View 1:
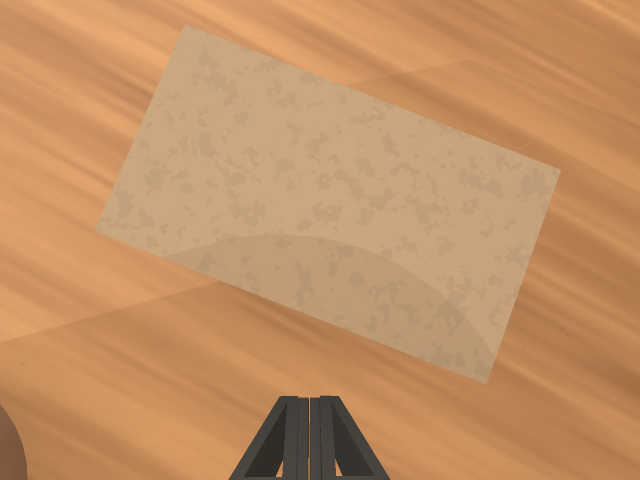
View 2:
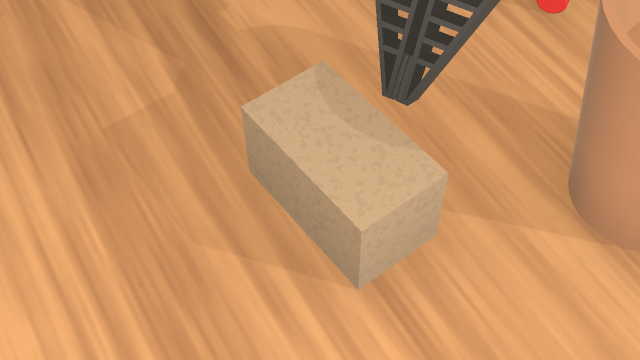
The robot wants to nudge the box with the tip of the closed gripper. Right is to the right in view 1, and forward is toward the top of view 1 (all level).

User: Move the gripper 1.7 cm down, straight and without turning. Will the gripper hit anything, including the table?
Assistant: No

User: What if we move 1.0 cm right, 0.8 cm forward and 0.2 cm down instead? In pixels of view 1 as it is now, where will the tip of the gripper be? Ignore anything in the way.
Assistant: (357, 378)

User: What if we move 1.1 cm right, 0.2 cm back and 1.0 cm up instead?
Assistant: (369, 444)

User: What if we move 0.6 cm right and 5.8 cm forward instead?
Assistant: (335, 149)
